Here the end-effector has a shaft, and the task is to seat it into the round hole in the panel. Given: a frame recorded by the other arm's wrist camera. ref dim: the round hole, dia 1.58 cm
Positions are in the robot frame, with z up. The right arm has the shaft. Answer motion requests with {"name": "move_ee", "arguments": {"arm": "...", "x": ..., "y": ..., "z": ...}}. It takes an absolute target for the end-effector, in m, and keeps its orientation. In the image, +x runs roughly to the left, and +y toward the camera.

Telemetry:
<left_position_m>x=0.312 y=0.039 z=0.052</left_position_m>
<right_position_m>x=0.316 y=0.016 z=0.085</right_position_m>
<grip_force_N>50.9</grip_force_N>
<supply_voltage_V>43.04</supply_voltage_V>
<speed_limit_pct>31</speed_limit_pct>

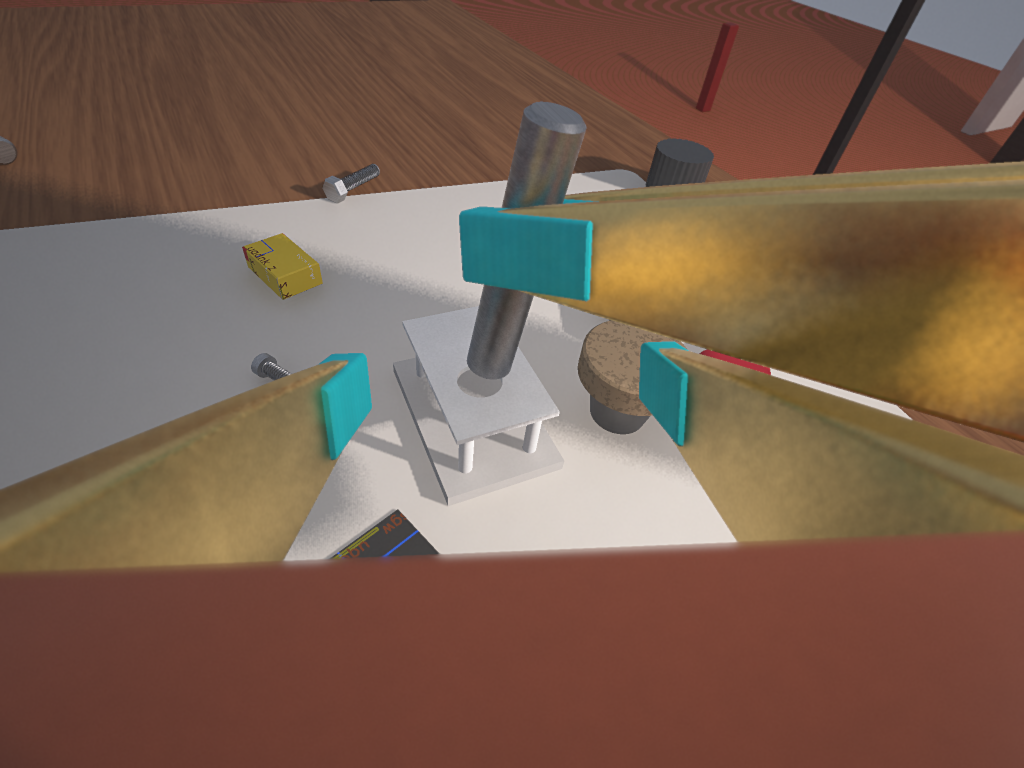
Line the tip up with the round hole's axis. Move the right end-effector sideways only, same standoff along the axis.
{"name": "move_ee", "arguments": {"arm": "right", "x": 0.318, "y": 0.015, "z": 0.085}}
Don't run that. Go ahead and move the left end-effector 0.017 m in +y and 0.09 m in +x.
{"name": "move_ee", "arguments": {"arm": "left", "x": 0.402, "y": 0.056, "z": 0.052}}
